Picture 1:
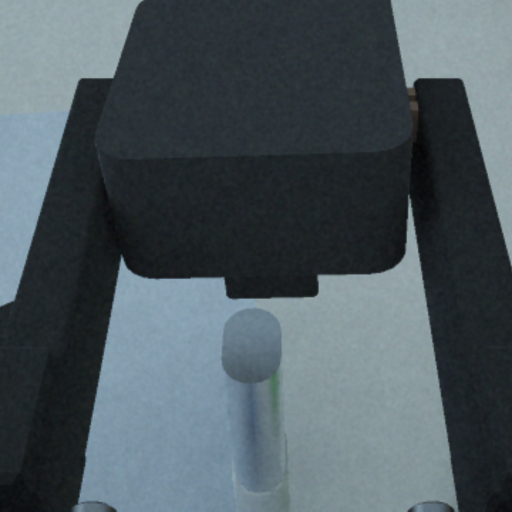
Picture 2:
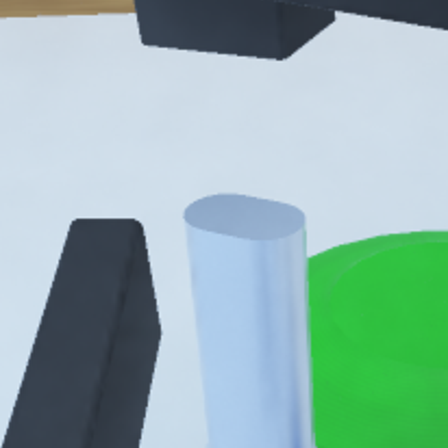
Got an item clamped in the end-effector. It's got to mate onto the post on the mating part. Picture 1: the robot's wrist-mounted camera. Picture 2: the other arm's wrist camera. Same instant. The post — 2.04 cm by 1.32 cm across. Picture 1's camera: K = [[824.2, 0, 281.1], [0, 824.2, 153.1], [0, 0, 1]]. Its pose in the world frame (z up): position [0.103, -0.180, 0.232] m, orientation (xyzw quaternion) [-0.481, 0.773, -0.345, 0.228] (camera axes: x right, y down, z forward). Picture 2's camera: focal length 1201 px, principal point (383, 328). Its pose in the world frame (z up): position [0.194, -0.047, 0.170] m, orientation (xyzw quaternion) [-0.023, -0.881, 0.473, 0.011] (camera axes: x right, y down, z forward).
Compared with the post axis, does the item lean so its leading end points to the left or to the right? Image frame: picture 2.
right
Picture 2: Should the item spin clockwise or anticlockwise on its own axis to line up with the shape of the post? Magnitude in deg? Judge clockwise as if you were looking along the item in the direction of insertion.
1° anticlockwise
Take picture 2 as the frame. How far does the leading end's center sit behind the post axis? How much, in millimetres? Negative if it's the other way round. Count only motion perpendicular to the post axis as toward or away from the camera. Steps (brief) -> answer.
Picture 2: leading end at (239, 32), post at (244, 216)
Picture 1: leading end at (273, 252), post at (251, 344)
Let g be the gap along the axis, d the offset away from picture 2's camera, and s the offset to the right in picture 2
s ≈ 1.3 mm
In picture 2 it looks 27.8 mm out along the axis: 0.88 g + 0.47 d = 27.8
In picture 1 it looks 5.8 mm across the axis (right is positive): 0.91 d + 0.42 s = 5.8
Solving: g = 28.5 mm, d = 5.8 mm
Answer: 5.8
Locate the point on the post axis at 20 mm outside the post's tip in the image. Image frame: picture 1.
(247, 286)
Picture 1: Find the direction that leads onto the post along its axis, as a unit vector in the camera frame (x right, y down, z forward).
[0.02, 0.75, 0.66]
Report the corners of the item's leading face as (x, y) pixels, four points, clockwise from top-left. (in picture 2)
(138, 45), (199, 6), (338, 19), (285, 61)
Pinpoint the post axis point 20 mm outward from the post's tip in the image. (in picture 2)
(235, 99)
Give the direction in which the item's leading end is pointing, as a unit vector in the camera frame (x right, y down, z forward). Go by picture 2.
[0.06, 0.83, 0.56]
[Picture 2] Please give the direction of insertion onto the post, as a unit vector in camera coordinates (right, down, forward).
[0.00, 0.83, 0.55]
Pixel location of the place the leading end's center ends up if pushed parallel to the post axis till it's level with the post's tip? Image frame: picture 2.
(251, 199)
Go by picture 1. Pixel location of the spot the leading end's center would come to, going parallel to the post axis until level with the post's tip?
(277, 337)
